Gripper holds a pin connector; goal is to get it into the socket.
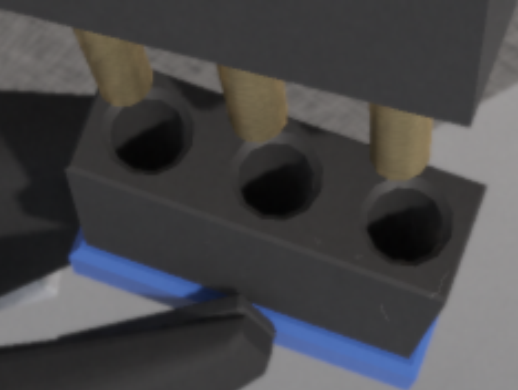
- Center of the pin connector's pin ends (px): [258, 116]
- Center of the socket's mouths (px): [276, 175]
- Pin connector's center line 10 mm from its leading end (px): [243, 37]
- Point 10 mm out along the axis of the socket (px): [284, 117]
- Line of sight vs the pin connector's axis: 33°
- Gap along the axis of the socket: 6.7 mm
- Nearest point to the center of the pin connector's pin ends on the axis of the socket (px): [281, 138]
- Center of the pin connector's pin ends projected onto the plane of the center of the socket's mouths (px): [255, 154]

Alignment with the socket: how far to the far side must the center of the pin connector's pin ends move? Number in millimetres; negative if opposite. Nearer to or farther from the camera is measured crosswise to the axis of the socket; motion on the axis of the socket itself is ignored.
-1.7

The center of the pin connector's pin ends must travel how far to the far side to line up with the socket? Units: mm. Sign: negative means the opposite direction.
-1.7

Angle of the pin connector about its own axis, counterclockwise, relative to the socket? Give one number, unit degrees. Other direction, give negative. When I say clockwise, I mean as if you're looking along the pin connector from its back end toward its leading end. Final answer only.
-1

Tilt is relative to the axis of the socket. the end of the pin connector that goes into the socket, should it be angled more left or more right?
left

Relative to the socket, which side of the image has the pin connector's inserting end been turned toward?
Right

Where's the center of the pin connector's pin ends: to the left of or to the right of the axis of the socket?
Left

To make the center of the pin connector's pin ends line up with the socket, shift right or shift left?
Right

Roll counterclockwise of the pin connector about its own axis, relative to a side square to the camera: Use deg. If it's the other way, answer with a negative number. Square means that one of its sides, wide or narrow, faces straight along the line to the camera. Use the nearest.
-31

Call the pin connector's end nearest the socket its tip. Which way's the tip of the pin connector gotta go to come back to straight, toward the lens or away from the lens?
Away

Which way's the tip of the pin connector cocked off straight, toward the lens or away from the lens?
Toward
